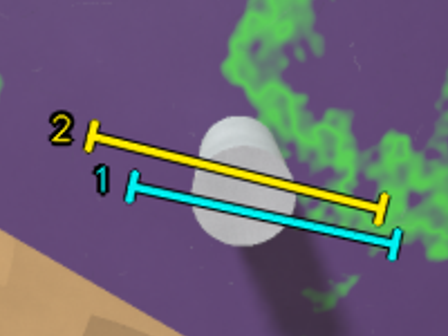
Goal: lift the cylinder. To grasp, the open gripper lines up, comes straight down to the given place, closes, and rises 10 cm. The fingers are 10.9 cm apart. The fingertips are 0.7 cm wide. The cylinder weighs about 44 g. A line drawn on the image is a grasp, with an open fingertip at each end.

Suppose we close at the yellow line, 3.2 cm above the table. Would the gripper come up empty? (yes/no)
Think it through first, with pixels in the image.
Open fingertips: (91, 136) and (381, 209)
Way in: clear.
The fingers overlap it by 2.7 cm from their tips.
Width at the pads: 3.2 cm
Once gripped, the pads press on it head-on.
Weight: about 44 g
Center of mass: (240, 173), 0.1 cm horizontally from the middle of where it's gripped
The pads can hold that.
Answer: no
